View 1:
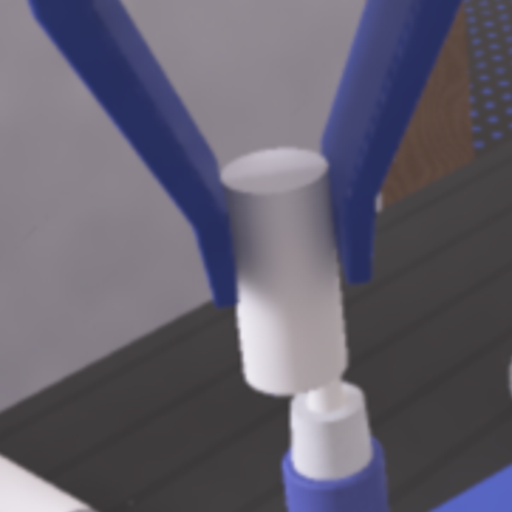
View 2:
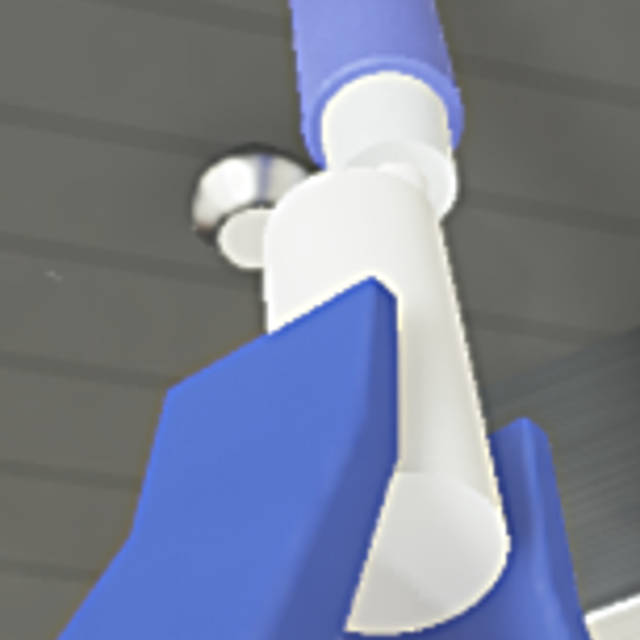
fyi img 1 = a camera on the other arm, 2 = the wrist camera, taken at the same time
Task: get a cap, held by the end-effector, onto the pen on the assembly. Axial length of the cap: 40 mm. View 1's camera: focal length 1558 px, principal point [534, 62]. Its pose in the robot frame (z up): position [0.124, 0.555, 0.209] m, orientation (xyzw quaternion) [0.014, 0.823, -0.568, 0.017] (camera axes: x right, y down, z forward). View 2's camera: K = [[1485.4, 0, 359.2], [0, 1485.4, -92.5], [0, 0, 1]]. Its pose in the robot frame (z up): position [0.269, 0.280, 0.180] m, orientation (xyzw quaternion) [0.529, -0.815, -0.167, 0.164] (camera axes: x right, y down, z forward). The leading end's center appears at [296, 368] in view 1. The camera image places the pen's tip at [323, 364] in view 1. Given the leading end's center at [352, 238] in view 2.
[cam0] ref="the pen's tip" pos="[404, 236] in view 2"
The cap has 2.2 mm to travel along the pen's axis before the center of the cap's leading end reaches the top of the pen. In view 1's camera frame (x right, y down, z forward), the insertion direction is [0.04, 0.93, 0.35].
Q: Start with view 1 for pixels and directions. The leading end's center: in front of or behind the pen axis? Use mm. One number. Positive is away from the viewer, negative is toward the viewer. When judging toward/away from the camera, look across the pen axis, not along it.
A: -3.7

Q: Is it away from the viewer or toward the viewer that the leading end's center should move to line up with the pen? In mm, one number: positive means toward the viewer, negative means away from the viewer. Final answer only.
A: -3.7
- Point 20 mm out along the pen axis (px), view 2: [429, 373]
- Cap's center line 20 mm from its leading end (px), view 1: [285, 270]
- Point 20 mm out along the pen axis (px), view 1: [313, 268]
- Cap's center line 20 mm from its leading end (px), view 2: [370, 378]
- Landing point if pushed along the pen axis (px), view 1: [297, 378]
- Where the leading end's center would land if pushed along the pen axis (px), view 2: [350, 224]

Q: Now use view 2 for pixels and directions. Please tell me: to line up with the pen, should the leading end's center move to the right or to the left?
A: Right

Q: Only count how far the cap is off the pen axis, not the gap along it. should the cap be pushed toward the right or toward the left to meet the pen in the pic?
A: toward the right
